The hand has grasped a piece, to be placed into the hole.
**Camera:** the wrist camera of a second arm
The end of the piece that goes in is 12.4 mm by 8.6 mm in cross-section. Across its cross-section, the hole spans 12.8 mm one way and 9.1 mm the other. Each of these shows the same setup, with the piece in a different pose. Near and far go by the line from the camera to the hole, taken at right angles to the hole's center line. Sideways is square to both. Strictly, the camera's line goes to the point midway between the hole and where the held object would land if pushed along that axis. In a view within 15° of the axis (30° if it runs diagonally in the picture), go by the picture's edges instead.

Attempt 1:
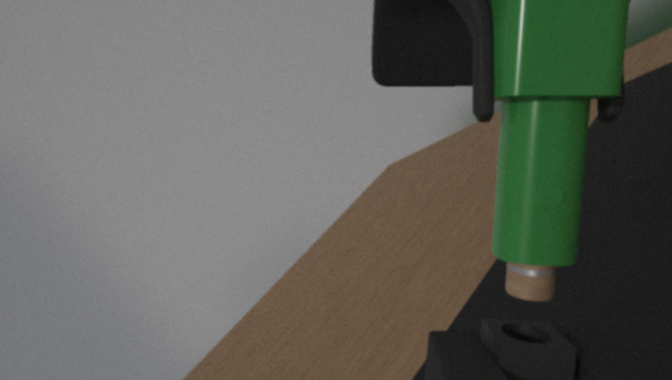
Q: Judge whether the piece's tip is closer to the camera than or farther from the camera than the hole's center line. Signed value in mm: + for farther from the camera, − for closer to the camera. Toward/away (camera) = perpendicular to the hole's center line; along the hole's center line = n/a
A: 0.0
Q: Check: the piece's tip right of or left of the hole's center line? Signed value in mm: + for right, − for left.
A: 0.0
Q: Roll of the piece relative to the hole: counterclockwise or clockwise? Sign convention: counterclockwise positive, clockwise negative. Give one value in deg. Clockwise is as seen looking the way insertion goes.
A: 0
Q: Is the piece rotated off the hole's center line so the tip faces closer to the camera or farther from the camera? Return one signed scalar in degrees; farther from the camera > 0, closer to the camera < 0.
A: 0

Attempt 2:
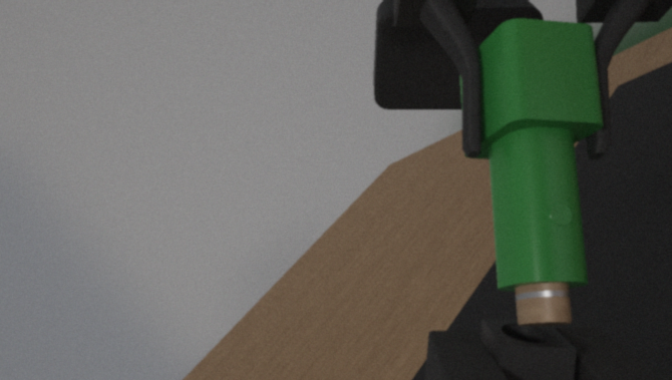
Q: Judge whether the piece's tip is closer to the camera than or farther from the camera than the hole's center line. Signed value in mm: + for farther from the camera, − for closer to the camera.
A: -0.2
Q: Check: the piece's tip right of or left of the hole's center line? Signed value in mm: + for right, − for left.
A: +3.2
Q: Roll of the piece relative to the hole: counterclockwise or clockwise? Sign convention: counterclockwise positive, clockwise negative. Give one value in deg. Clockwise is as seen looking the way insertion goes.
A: +16
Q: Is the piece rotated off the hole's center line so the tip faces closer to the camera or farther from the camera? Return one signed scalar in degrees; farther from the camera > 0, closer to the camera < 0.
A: -20
